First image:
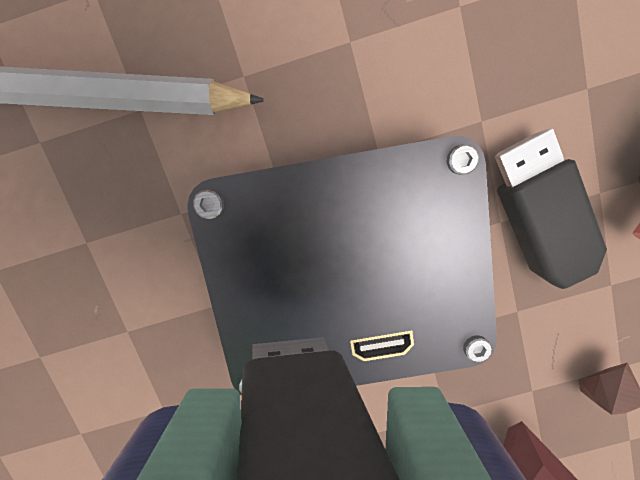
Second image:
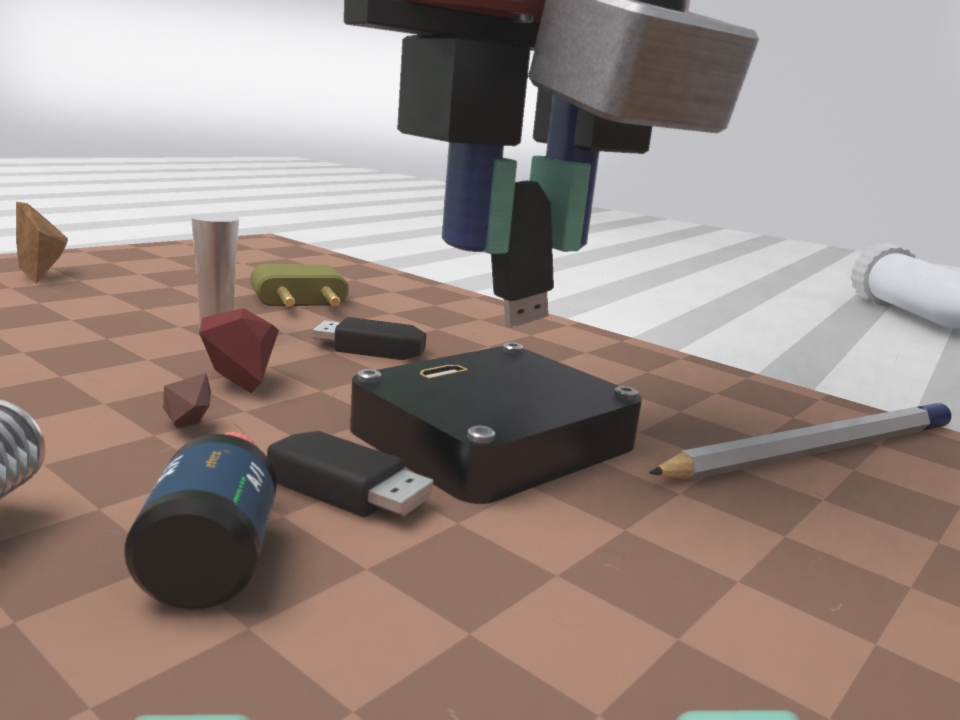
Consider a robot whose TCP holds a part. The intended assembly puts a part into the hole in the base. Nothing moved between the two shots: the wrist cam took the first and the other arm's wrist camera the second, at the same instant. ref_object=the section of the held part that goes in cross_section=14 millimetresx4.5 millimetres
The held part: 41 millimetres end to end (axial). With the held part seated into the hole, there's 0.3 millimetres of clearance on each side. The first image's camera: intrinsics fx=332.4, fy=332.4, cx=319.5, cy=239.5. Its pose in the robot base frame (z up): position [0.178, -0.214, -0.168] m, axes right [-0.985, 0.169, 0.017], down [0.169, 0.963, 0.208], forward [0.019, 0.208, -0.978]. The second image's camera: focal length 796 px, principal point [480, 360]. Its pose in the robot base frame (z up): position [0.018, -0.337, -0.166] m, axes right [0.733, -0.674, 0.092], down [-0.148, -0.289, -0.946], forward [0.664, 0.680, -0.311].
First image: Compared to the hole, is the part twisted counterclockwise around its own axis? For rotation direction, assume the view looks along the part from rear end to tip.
no
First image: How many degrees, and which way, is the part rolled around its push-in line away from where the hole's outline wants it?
10° clockwise.
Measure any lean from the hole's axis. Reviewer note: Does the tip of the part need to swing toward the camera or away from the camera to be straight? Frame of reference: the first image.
The tip needs to swing 3° away from the camera.
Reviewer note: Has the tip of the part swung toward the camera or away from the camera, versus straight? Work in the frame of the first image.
The tip has swung 3° toward the camera.
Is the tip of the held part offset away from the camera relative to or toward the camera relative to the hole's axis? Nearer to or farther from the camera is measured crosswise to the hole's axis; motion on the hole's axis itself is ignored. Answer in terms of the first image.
toward
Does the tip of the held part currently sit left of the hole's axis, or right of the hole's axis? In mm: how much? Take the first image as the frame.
20.8 mm left
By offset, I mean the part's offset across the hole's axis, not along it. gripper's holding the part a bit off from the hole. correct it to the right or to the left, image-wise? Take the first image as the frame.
to the right
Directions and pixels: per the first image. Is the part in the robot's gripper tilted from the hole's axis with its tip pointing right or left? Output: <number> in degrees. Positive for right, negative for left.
-10
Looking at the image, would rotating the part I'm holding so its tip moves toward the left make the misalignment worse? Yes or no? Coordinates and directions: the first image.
Yes
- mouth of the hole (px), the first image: [382, 346]
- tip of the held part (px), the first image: [288, 350]
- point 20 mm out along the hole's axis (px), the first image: [403, 400]
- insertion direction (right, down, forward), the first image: [-0.02, -0.21, 0.98]
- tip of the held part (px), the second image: [525, 320]
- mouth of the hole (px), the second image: [442, 370]
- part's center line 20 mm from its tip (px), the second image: [521, 256]
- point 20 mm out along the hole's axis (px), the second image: [447, 306]
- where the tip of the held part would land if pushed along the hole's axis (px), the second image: [519, 372]
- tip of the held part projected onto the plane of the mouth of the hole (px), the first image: [293, 314]
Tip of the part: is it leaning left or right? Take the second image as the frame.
Right.
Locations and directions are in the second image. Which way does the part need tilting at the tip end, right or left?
Left
